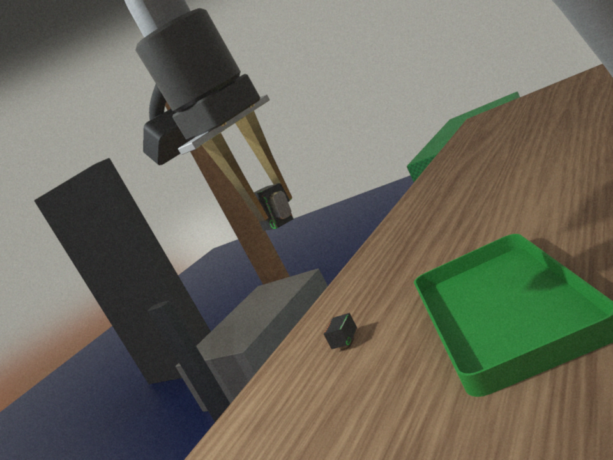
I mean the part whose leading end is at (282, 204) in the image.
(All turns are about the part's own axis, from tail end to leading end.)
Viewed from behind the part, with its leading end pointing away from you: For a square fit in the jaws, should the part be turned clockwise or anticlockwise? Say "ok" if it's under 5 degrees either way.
Clockwise

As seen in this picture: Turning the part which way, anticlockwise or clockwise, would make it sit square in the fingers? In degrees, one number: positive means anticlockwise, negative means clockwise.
10

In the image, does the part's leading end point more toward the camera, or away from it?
Toward

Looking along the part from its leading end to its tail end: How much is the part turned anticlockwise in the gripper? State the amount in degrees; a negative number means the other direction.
-10

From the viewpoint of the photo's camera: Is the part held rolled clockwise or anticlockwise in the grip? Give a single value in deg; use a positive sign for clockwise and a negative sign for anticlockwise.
10
